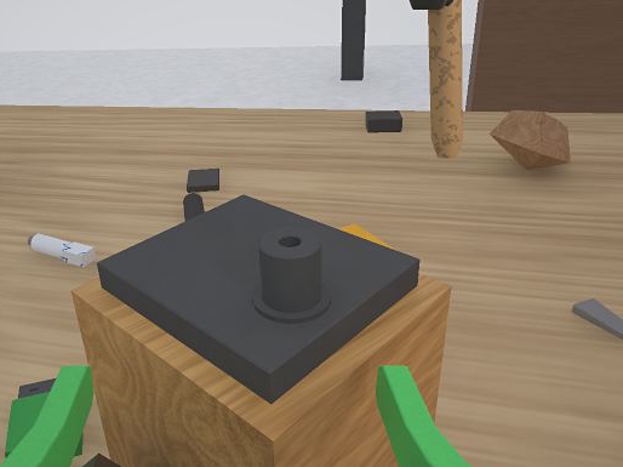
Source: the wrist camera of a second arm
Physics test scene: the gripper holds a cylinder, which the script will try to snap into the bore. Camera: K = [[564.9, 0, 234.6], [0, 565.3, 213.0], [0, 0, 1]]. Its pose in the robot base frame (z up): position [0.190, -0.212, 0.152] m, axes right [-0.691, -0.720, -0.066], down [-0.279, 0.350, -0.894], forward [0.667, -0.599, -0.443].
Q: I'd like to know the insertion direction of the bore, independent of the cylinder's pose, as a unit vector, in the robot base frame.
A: [0.00, 0.00, -1.00]
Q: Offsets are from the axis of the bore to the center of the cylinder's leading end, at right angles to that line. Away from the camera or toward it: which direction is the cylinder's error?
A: Toward the camera.
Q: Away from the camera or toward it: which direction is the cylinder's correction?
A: Away from the camera.
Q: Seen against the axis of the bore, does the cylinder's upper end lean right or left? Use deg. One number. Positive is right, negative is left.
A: -5
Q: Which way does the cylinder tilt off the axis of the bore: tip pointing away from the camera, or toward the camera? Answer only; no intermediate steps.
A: Toward
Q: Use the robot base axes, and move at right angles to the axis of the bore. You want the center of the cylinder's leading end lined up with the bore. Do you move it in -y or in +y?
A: -y
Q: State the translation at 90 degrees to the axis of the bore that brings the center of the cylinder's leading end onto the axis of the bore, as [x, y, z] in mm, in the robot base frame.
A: [33.4, -3.2, 0.0]
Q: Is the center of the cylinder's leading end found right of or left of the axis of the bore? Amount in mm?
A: 26 mm right
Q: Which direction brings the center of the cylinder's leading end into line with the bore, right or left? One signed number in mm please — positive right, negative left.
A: -26
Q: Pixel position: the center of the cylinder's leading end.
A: (447, 156)
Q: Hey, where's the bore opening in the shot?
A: (289, 240)
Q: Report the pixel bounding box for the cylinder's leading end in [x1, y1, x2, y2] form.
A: [437, 154, 457, 158]
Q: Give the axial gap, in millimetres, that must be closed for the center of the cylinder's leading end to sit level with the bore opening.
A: 27 mm
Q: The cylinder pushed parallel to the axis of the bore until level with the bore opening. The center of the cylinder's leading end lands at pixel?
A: (430, 311)
